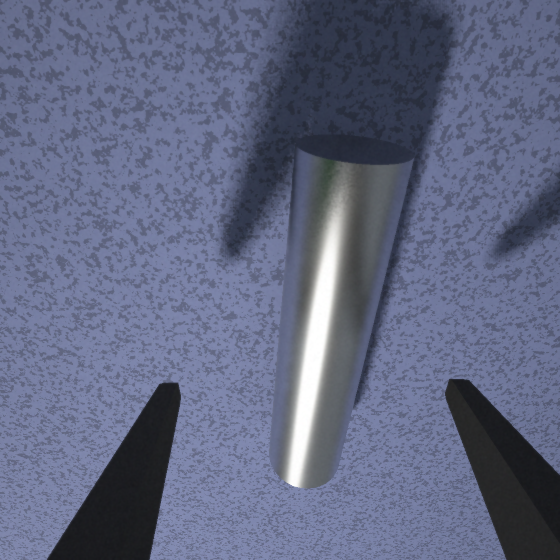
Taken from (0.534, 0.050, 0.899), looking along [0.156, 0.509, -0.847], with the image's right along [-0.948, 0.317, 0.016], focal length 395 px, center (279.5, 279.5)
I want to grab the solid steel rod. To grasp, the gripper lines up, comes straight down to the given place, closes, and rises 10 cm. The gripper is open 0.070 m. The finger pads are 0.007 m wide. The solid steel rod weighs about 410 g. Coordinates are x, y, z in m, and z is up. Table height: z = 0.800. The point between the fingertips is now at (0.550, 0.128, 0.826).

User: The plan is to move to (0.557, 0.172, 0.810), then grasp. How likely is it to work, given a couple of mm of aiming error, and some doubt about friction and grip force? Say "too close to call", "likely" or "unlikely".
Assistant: too close to call
